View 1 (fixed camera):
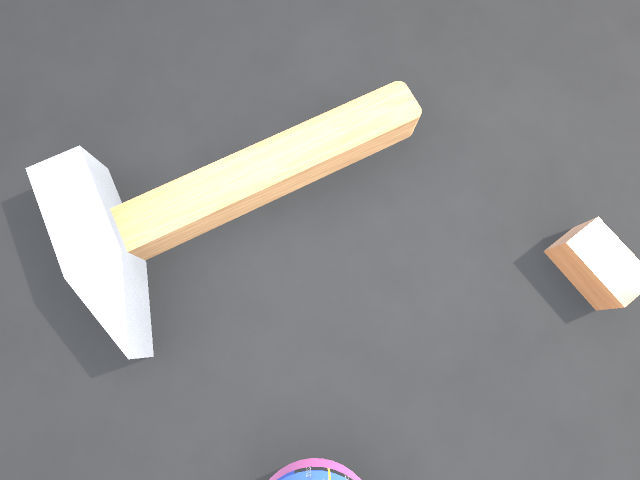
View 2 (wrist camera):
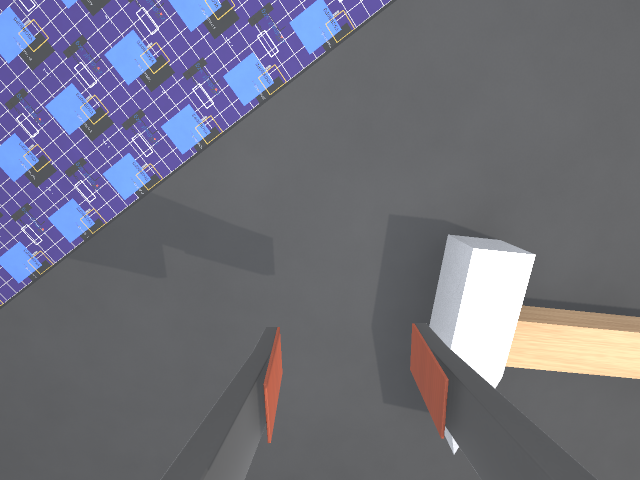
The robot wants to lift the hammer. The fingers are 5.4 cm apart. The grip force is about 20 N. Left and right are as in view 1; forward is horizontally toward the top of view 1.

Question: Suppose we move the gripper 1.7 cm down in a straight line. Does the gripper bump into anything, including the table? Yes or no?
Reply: No
